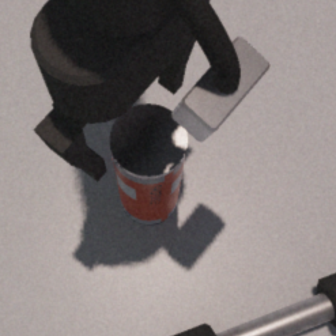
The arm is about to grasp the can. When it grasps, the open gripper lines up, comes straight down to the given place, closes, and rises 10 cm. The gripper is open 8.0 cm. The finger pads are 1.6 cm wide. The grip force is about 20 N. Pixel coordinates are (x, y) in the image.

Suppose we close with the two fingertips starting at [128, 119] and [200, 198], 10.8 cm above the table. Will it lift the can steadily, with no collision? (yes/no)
yes
